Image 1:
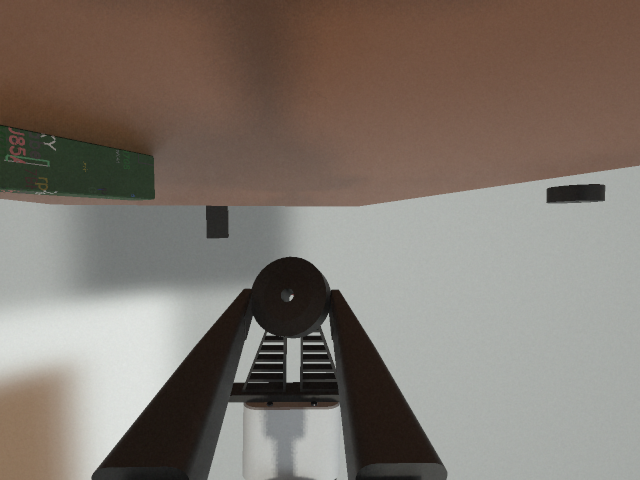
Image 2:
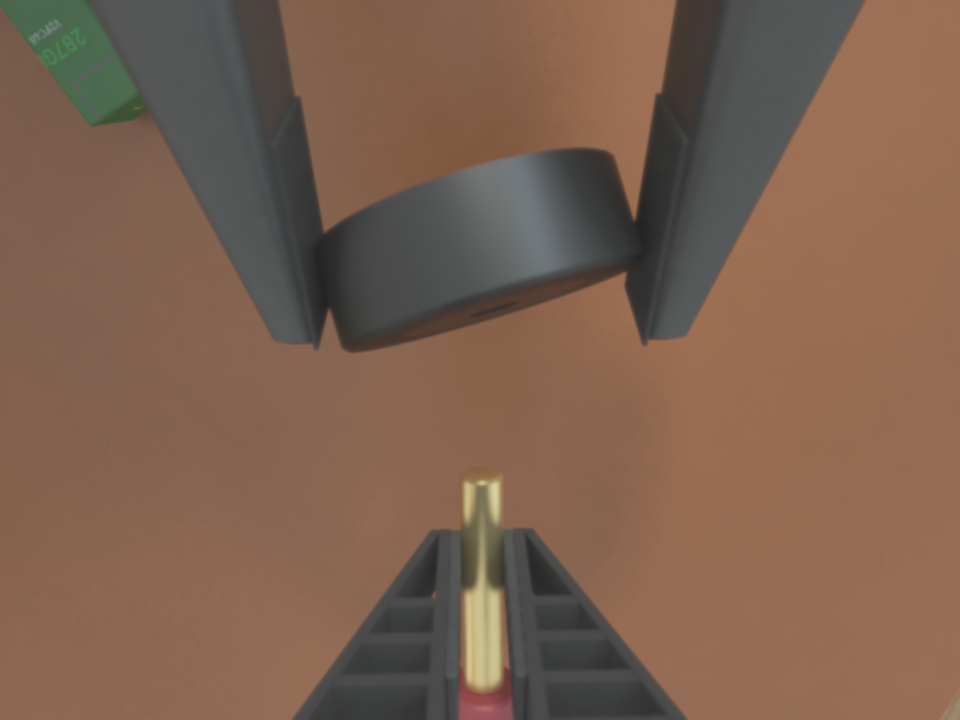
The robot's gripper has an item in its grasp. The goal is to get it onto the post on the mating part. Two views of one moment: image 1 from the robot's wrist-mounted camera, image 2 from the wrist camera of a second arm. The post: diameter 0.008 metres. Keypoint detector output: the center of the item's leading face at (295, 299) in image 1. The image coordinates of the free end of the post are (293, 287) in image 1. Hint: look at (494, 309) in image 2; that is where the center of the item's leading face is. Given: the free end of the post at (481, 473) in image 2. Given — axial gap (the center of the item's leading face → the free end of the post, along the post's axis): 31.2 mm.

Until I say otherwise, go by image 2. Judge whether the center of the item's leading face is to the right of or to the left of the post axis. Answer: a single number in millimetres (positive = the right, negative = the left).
2
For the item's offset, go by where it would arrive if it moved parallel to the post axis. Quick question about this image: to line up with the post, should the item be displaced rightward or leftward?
It should be displaced leftward.
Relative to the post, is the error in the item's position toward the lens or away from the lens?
Toward the lens
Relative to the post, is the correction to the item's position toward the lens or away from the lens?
Away from the lens
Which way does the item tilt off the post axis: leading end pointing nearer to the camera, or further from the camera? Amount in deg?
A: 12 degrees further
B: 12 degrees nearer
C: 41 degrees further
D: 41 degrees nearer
B
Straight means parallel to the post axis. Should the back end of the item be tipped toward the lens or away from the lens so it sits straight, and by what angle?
Toward the lens, 12°
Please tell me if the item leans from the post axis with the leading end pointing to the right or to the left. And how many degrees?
Right, 16 degrees
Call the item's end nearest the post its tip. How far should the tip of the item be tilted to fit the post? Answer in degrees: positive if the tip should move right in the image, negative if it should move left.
-16°
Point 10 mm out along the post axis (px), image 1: (293, 287)
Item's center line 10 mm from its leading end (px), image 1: (290, 296)
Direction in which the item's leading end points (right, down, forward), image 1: [0.23, 0.34, 0.91]
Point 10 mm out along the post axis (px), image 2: (480, 421)
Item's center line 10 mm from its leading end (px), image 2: (476, 250)
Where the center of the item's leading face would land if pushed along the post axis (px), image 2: (495, 490)
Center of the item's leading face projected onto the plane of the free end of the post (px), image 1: (296, 298)
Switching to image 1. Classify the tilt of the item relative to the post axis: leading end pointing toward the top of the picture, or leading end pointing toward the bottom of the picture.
Down
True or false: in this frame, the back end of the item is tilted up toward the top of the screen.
True
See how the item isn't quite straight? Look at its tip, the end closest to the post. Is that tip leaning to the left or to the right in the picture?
Right
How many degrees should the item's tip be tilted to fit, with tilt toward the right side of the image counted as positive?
-16°
